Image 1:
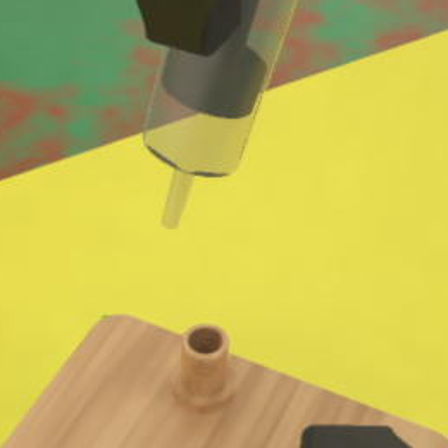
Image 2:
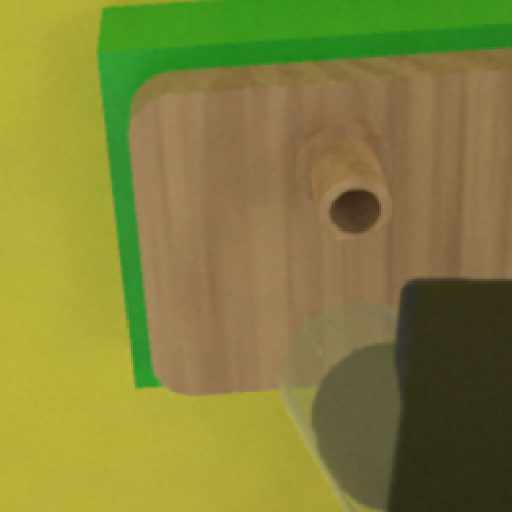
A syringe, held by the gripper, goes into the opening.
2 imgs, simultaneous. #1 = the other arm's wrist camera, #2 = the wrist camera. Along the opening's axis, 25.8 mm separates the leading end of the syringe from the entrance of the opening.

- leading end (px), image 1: (169, 224)
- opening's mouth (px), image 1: (205, 340)
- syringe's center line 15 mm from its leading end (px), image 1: (192, 144)
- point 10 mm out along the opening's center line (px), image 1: (207, 305)
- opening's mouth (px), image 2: (355, 211)
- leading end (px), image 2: (317, 325)
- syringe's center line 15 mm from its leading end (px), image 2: (356, 377)
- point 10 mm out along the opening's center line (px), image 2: (366, 250)
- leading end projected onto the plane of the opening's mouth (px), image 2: (296, 213)
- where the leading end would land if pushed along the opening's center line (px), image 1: (170, 325)
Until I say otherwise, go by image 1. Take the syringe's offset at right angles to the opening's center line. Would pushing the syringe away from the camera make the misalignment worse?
Yes
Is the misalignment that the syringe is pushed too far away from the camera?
Yes
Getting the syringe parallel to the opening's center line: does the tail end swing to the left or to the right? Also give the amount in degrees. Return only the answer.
15° left
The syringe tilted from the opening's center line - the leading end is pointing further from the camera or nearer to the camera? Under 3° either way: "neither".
nearer
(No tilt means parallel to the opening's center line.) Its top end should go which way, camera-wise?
Toward the camera.
